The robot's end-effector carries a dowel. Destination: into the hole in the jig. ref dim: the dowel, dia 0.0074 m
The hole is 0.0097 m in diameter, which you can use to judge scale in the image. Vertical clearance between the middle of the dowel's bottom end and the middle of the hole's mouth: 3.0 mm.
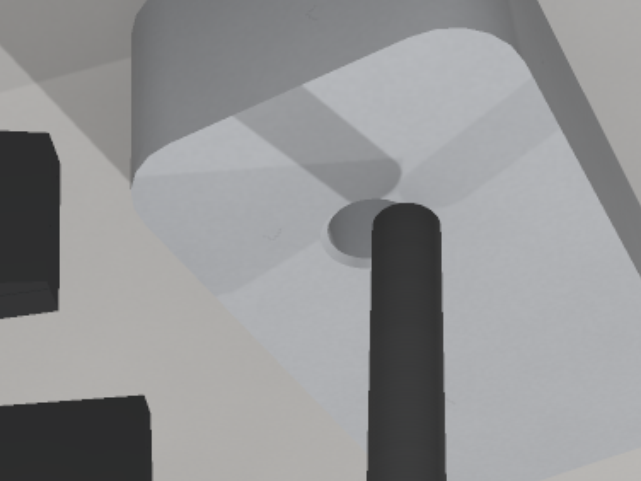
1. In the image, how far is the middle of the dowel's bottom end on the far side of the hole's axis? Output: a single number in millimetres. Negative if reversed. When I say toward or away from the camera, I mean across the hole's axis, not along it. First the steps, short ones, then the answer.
Tip at [406, 228], hole at [371, 234]
Gap along the axis ≈ 3.0 mm
Pushed straight in, it lands at [403, 207]
Its miss has a component of 23.0 px towards the camera
Scale that way ≈ 6.19 px/mm
Offset = 23.0 / 6.19 = 3.7 mm
So: -3.7
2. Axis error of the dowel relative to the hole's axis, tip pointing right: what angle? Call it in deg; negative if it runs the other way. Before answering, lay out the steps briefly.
Tip at [406, 228]
30 mm back along its center line: [406, 449]
If it were straight, that would be at [438, 461]
The difference has a component of 30.7 px left
At about 10.49 px/mm, that's 30.7 / 10.49 = 2.9 mm
Its tail end leans asin(2.9 / 30) = 6° that way, so its tip points right
So: +6
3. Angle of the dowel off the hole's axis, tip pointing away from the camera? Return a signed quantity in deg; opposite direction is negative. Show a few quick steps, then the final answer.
Tip at [406, 228]
30 mm back along its center line: [406, 449]
If it were straight, that would be at [438, 461]
The difference has a component of 13.4 px towards the camera
At about 5.7 px/mm, that's 13.4 / 5.7 = 2.4 mm
Its tail end leans asin(2.4 / 30) = 5° that way, so its tip points away from the camera
So: +5
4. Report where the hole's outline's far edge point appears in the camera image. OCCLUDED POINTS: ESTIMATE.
[375, 263]
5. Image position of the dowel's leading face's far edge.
[409, 252]
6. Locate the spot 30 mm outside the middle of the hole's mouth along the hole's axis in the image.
[398, 460]
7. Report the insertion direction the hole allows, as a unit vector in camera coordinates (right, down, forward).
[-0.10, -0.82, 0.56]
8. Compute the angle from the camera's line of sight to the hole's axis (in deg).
48°
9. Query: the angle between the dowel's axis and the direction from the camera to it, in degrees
44°
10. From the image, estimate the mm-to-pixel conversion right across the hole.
9.0
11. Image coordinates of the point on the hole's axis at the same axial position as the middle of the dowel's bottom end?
[374, 255]
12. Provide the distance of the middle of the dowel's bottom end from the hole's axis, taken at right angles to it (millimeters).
5.4 mm
